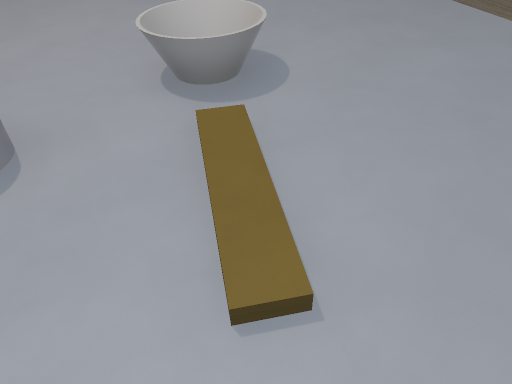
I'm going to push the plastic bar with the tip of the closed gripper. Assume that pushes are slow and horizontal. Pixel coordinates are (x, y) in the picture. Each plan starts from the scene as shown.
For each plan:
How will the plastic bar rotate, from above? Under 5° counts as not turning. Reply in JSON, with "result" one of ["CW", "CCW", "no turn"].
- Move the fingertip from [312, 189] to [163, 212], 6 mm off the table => {"result": "CW"}
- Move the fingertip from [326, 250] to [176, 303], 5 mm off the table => {"result": "CW"}
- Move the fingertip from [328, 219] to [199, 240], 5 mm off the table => {"result": "CW"}
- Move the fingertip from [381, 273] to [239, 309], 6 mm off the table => {"result": "CW"}
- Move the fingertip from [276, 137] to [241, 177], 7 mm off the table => {"result": "CCW"}
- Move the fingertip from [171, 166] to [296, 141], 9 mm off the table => {"result": "CW"}
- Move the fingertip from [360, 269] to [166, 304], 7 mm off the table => {"result": "CW"}
